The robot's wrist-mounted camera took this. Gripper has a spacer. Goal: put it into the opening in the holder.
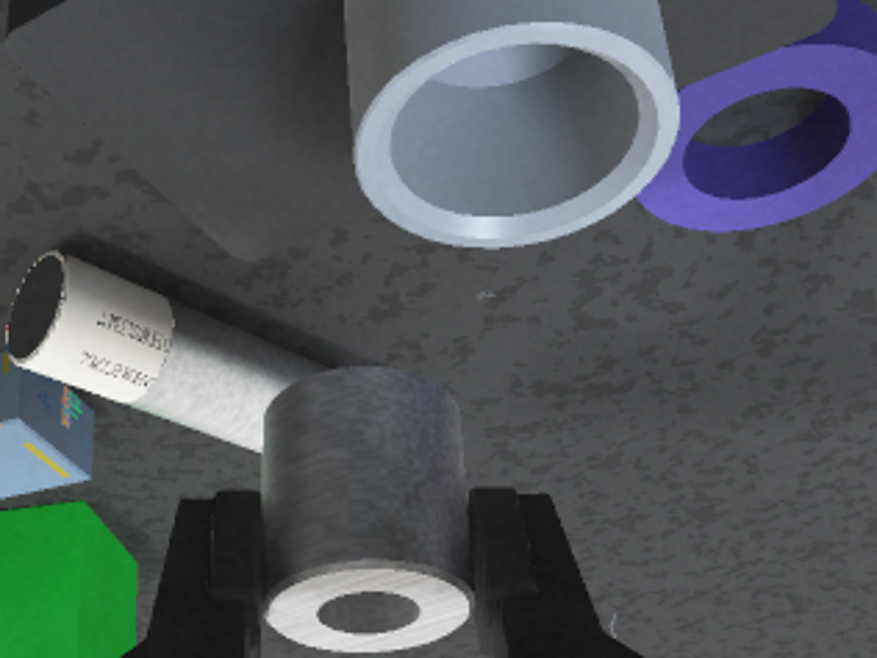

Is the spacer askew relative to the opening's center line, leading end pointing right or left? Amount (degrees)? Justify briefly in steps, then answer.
Leading end at (361, 423)
20 mm back along its center line: (366, 552)
If it were straight, that would be at (369, 557)
The difference has a component of 2.1 px left
At about 7.62 px/mm, that's 2.1 / 7.62 = 0.3 mm
Its tail end leans asin(0.3 / 20) = 1° that way, so its leading end points right
Answer: right, 1 degree
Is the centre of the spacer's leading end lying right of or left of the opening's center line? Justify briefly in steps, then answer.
Leading end at (361, 423), opening at (514, 150)
Gap along the axis ≈ 9.4 mm
Pushed straight in, it lands at (357, 365)
Its miss has a component of 173.4 px left
Scale that way ≈ 7.99 px/mm
Offset = 173.4 / 7.99 = 21.7 mm
Answer: left
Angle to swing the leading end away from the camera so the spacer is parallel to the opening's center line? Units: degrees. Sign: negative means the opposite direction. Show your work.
Leading end at (361, 423)
20 mm back along its center line: (366, 552)
If it were straight, that would be at (369, 557)
The difference has a component of 4.3 px toward the camera
At about 3.03 px/mm, that's 4.3 / 3.03 = 1.4 mm
Its tail end leans asin(1.4 / 20) = 4° that way, so its leading end points away from the camera
Answer: -4
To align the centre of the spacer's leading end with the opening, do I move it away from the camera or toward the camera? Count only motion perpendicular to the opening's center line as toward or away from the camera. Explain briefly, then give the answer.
Leading end at (361, 423), opening at (514, 150)
Gap along the axis ≈ 9.4 mm
Pushed straight in, it lands at (357, 365)
Its miss has a component of 193.5 px away from the camera
Scale that way ≈ 4.71 px/mm
Offset = 193.5 / 4.71 = 41.1 mm
Answer: toward
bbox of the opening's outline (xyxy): [391, 57, 641, 228]
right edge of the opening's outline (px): (641, 135)
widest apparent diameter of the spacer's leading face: 196 px
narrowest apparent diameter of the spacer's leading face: 107 px
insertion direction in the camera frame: [-0.04, -0.91, 0.42]
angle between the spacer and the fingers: 23 degrees
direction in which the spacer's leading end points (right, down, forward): [-0.02, -0.88, 0.48]
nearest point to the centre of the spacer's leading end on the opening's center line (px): (524, 219)
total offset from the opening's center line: 46.5 mm
